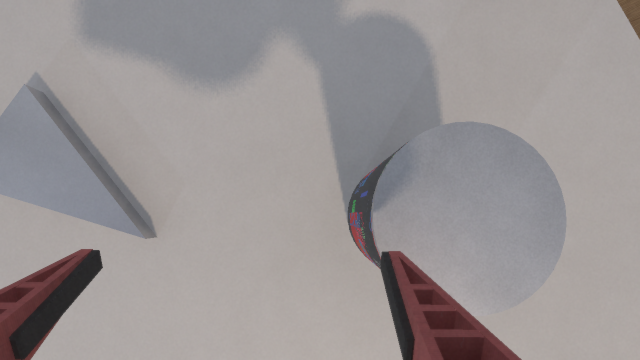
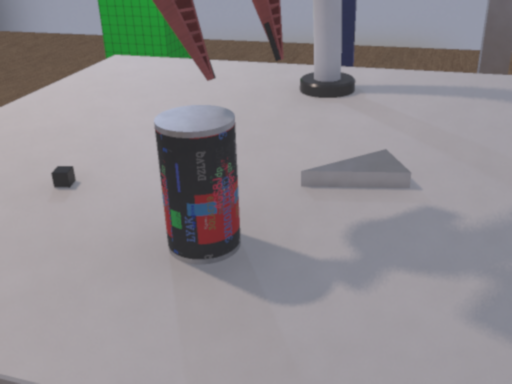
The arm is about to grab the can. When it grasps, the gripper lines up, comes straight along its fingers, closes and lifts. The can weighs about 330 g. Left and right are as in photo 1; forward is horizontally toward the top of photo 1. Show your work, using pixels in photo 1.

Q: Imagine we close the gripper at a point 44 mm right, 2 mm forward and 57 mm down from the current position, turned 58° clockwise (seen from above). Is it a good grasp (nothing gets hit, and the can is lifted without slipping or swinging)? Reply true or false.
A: Open fingertips: (321, 160) and (423, 323)
Their height above the table: 88 mm
Way in: clear.
The fingers overlap it by 13 mm from their tips.
They meet a corner or a slope.
That's too steep for friction to hold.
Answer: false
